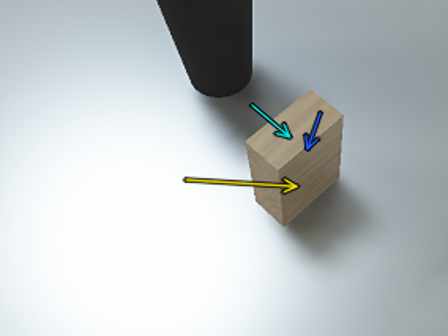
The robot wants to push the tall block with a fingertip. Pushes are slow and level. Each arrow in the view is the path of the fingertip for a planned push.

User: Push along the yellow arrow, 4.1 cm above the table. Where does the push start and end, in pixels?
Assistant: From (185, 179) to (296, 186)

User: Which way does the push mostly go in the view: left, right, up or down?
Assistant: right

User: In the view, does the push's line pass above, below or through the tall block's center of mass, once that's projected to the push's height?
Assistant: Below it

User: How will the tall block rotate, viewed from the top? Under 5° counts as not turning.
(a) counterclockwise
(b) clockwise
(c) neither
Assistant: a
